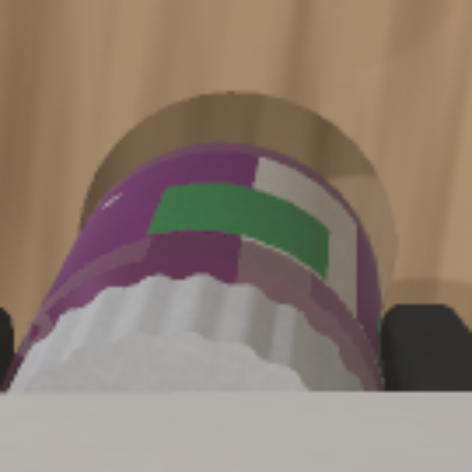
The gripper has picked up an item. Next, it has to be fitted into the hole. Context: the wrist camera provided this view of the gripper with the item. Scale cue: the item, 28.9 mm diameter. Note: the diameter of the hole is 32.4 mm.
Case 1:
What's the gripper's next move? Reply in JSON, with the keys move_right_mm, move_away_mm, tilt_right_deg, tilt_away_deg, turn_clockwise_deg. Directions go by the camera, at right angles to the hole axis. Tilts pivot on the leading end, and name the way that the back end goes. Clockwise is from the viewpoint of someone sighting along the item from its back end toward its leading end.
{"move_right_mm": 0.2, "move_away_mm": 0.1, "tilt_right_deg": 0, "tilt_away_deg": 0, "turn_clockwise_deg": 0}
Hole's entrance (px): [237, 247]
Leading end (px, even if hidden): [226, 286]
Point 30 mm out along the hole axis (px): [214, 350]
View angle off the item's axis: 18.6 degrees
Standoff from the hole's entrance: 13.0 mm
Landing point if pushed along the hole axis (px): [235, 246]
